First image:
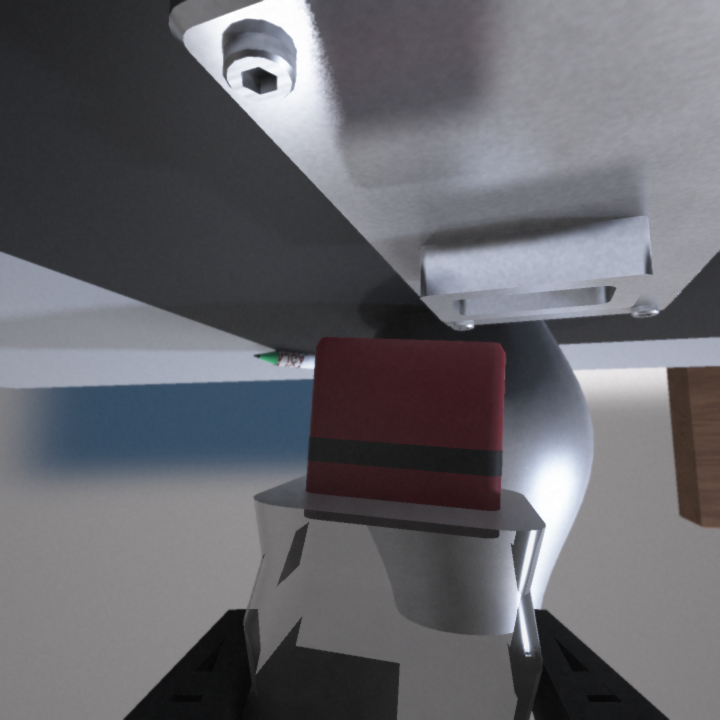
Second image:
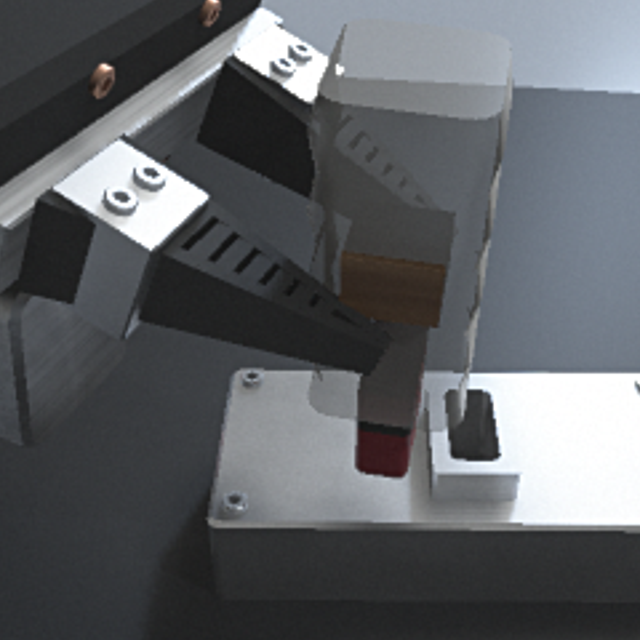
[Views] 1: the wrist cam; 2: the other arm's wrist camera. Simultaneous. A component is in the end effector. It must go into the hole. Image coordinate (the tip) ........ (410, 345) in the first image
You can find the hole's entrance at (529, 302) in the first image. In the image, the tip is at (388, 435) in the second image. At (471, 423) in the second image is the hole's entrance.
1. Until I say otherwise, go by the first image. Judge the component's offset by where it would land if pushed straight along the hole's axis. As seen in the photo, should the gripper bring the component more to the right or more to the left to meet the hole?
It should bring it more to the right.
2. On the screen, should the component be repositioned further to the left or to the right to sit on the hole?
It should be repositioned further to the right.
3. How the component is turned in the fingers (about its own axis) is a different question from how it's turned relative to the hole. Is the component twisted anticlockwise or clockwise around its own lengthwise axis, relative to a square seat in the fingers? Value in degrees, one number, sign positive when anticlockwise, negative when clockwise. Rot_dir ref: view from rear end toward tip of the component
11
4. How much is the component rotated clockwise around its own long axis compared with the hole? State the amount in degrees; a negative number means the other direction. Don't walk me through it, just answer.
9
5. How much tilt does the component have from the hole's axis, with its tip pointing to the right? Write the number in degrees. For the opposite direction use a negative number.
4
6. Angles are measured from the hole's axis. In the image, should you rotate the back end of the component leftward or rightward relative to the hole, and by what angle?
Rightward, 4°
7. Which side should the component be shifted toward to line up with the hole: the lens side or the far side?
the far side
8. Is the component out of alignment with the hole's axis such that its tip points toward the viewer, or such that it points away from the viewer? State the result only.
toward
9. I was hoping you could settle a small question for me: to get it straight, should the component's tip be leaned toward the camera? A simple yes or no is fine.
No
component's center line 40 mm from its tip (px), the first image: (393, 670)
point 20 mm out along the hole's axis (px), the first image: (536, 430)
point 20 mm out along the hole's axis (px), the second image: (479, 350)
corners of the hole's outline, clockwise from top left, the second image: (443, 389), (490, 389), (501, 461), (450, 460)
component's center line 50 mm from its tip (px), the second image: (405, 227)
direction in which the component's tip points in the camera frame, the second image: [-0.06, 0.72, 0.69]
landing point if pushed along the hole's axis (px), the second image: (386, 468)
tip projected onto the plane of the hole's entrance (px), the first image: (409, 277)
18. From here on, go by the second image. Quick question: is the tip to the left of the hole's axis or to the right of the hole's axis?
left
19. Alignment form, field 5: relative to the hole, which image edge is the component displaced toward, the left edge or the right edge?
Left edge
